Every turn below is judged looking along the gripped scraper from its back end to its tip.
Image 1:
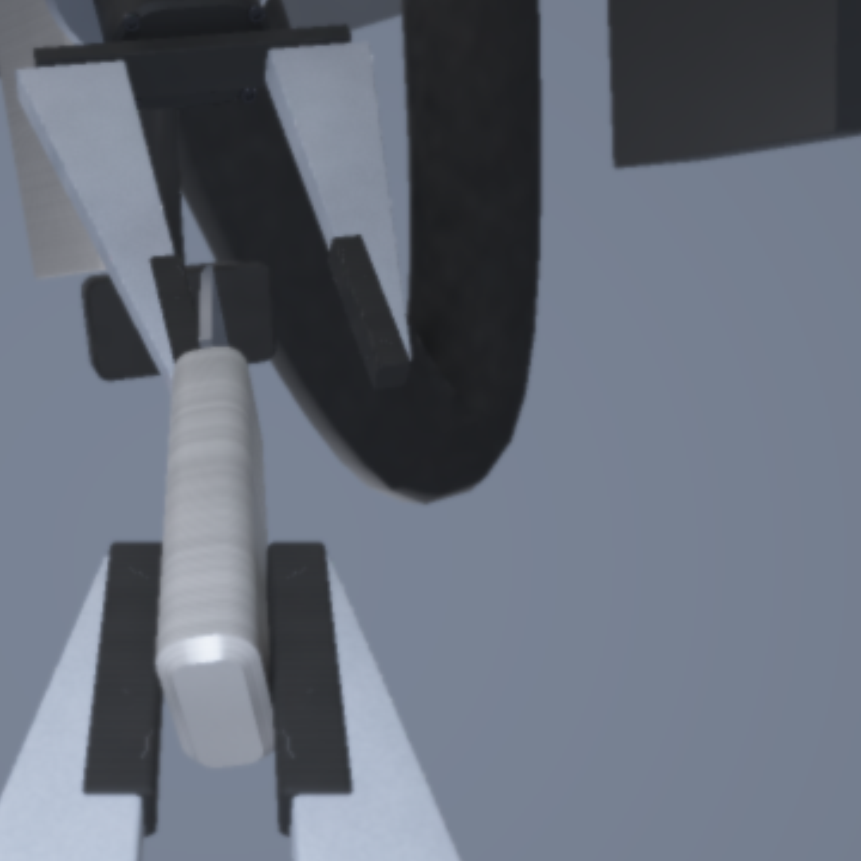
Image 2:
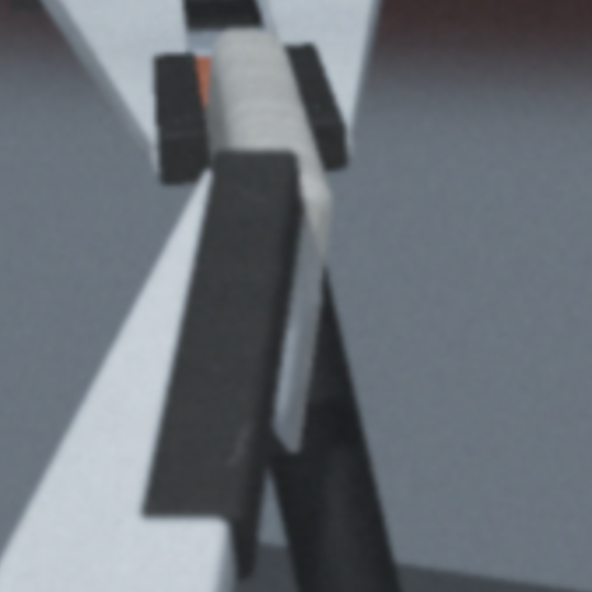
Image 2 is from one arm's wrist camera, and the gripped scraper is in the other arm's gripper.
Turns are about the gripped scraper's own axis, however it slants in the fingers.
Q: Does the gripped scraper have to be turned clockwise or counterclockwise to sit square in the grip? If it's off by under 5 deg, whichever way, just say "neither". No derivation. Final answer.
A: clockwise

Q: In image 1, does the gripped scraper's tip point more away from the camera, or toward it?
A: away
